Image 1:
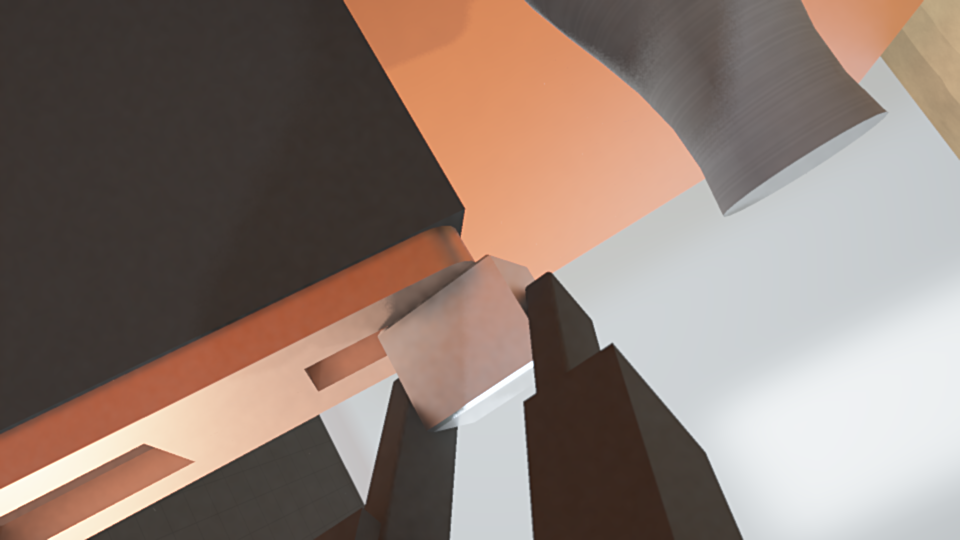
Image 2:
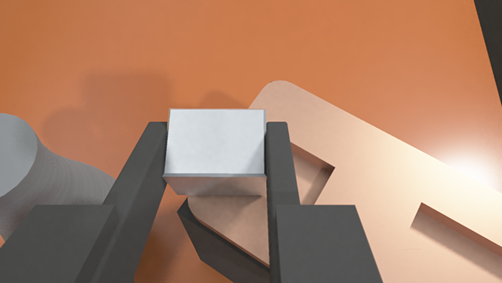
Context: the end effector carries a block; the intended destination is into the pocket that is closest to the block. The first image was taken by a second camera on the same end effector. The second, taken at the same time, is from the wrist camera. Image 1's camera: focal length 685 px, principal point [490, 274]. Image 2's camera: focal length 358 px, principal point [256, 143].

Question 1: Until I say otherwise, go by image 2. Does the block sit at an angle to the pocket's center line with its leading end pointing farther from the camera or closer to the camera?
farther

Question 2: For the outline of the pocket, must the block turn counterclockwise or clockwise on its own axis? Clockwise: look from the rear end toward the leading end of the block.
clockwise

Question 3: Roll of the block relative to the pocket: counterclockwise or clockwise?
counterclockwise

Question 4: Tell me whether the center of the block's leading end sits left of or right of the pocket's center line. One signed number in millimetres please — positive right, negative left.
-24.0

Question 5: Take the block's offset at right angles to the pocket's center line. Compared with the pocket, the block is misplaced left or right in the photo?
Left

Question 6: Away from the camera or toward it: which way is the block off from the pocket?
away

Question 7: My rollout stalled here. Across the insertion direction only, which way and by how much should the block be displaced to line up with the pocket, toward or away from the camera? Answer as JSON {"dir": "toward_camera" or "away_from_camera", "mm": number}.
{"dir": "toward_camera", "mm": 2.3}
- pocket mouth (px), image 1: [376, 347]
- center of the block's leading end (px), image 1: [453, 297]
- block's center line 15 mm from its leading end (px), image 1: [483, 349]
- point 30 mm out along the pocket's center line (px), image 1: [433, 453]
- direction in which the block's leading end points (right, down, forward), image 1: [-0.49, -0.82, 0.30]
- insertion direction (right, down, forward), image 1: [-0.50, -0.82, 0.26]
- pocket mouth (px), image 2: [281, 171]
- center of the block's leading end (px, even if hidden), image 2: [222, 165]
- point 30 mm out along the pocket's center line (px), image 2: [288, 140]
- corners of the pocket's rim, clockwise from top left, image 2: [261, 125], [335, 167], [304, 222], [227, 174]
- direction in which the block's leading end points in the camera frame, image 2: [-0.01, 0.37, 0.93]
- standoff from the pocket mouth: 0.6 mm
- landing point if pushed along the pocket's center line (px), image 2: [222, 166]
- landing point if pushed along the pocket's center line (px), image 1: [452, 295]
